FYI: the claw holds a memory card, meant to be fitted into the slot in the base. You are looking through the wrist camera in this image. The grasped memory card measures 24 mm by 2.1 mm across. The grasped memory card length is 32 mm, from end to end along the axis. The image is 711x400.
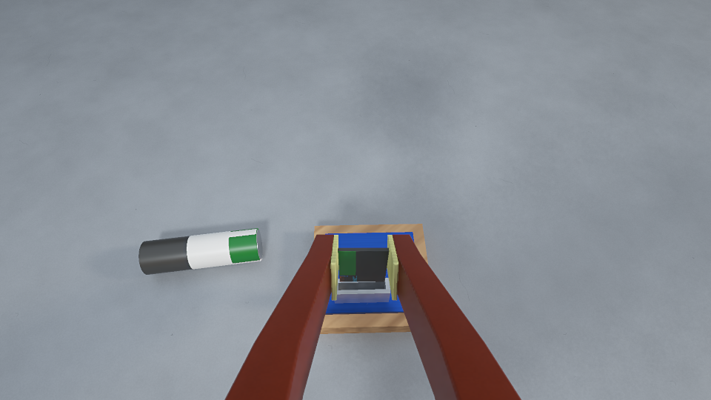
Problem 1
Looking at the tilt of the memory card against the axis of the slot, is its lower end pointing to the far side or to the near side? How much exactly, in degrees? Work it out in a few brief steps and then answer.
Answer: Lower end at (362, 280)
30 mm back along its center line: (363, 251)
If it were straight, that would be at (363, 254)
The difference has a component of 3.3 px to the far side
At about 1.91 px/mm, that's 3.3 / 1.91 = 1.7 mm
Its rear end leans asin(1.7 / 30) = 3° that way, so its lower end points to the near side
=> near side, 3°

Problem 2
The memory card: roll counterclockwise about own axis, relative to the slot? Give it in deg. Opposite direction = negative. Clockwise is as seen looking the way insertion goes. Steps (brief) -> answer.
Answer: Across its lower end, its midline runs from (339, 280) to (384, 280)
Matched to the slot, that would run from (339, 280) to (384, 279)
So it's rolled about 1° clockwise
=> -1

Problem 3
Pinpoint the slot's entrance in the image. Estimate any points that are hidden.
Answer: (361, 286)

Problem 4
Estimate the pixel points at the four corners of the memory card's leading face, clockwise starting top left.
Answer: (339, 278), (384, 278), (384, 282), (339, 282)

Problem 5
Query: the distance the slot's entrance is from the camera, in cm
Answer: 22.3 cm

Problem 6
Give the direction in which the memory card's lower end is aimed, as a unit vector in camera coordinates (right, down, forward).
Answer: [0.00, 0.62, 0.79]

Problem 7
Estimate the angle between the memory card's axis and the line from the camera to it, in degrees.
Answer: 26°

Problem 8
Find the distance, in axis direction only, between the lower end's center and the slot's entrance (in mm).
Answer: 8.0 mm

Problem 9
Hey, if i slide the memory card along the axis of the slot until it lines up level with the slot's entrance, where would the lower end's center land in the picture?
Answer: (361, 286)

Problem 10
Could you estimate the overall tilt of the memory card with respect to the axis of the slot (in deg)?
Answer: 3°
